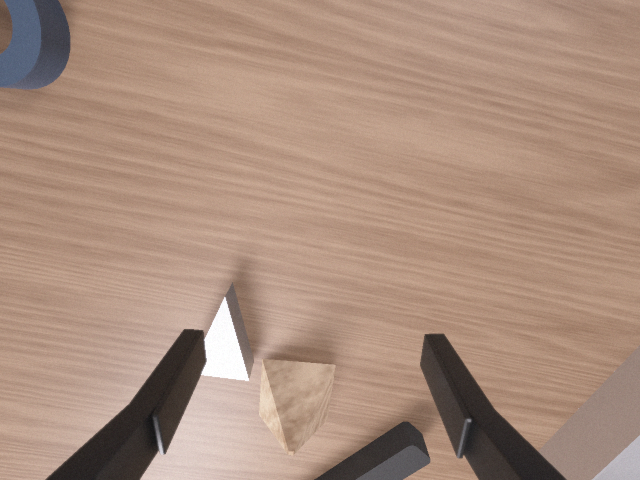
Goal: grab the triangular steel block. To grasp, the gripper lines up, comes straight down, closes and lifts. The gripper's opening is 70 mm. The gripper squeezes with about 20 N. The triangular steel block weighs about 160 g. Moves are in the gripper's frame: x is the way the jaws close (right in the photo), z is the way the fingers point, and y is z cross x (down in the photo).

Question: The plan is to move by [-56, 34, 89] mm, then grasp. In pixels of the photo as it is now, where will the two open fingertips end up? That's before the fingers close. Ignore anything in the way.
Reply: [163, 296] and [280, 298]

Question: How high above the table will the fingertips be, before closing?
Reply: 11 mm

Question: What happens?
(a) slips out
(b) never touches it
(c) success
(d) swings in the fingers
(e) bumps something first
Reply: c
